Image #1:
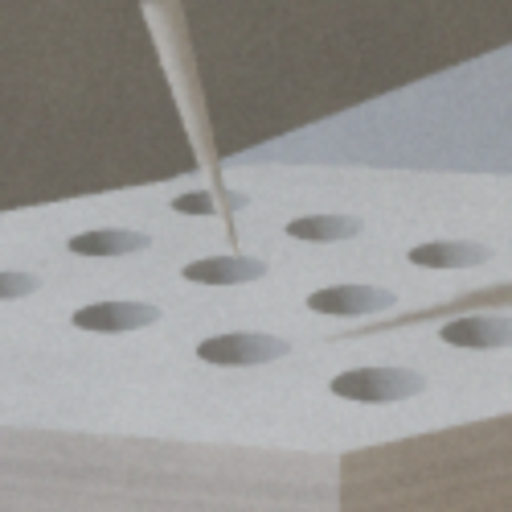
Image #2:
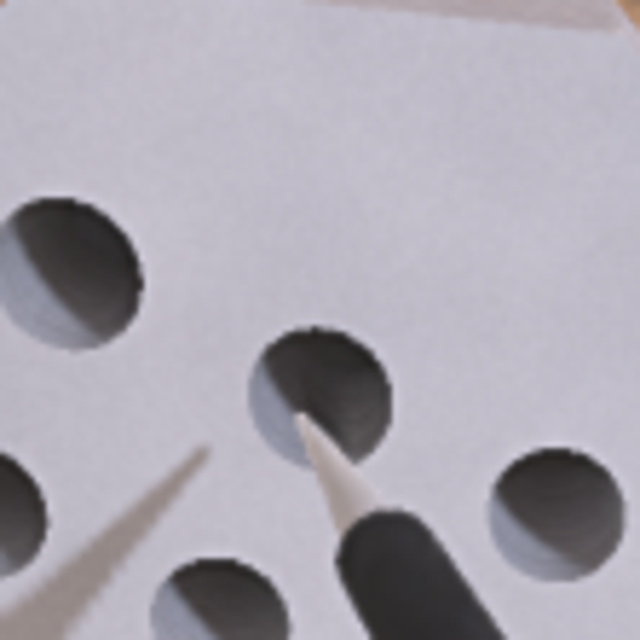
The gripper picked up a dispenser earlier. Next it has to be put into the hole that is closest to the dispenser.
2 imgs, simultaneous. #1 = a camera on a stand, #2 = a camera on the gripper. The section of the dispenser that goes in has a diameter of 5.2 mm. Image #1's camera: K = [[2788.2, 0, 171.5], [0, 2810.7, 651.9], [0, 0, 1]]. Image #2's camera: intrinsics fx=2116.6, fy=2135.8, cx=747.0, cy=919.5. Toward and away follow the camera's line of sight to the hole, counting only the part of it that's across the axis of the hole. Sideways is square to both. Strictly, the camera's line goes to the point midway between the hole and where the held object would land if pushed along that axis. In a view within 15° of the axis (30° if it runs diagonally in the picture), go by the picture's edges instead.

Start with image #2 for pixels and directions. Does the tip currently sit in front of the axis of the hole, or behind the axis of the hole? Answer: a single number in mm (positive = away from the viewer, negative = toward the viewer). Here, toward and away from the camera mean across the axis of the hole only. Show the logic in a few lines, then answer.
Image #2: tip at (302, 419), hole at (320, 400)
Image #1: tip at (236, 256), hole at (242, 348)
Let g be the gap along the axis, d the offset away from image #2's camera, and s the offset to the right in image #2
s ≈ -1.0 mm
In image #2 it looks 1.9 mm out along the axis: 0.27 g + 0.96 d + 0.01 s = 1.9
In image #1 it looks 11.9 mm out along the axis: 0.94 g + 0.28 d + 0.2 s = 11.9
Solving: g = 13.4 mm, d = -1.8 mm
So: -1.8
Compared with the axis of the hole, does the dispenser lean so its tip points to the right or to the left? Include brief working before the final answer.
Tip at (302, 419)
30 mm back along its center line: (371, 532)
If it were straight, that would be at (262, 536)
The difference has a component of 101.8 px to the right
At about 14.78 px/mm, that's 101.8 / 14.78 = 6.9 mm
Its back end leans asin(6.9 / 30) = 13° that way, so its tip points to the left
So: Left
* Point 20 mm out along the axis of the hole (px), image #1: (236, 202)
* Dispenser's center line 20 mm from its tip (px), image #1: (192, 108)
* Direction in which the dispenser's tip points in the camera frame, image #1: [0.29, 0.88, 0.37]
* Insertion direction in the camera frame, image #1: [0.05, 0.89, 0.44]
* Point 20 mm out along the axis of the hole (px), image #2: (299, 466)
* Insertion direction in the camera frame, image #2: [-0.09, -0.47, 0.88]
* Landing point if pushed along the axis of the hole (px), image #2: (316, 377)
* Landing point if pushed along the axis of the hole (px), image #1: (241, 354)
